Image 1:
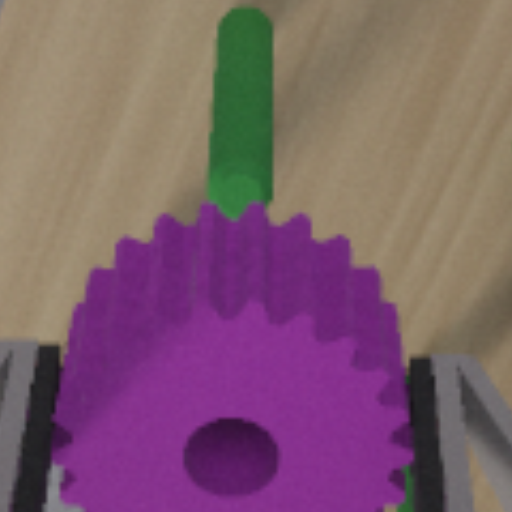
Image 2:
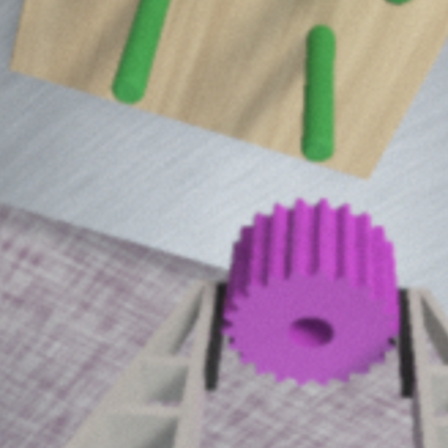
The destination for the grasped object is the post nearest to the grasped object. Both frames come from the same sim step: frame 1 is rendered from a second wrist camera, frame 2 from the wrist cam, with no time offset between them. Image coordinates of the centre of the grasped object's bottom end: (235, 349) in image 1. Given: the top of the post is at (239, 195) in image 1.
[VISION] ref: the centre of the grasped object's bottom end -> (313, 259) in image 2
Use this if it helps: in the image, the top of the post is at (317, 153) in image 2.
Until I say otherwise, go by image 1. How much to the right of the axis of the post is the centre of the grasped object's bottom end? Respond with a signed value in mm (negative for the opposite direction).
0.1
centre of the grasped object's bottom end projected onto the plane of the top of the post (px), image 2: (317, 153)
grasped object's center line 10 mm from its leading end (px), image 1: (232, 418)
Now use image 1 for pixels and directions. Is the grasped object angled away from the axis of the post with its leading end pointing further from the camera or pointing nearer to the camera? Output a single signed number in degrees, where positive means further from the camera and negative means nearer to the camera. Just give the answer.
0
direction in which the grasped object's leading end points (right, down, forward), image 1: [0.04, -0.48, 0.88]
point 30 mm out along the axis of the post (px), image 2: (313, 273)
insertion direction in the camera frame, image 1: [0.04, -0.48, 0.88]
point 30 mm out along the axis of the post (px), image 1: (233, 370)
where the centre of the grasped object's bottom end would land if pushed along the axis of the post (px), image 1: (240, 195)
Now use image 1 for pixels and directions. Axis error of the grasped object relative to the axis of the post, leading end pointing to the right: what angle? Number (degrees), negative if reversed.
0
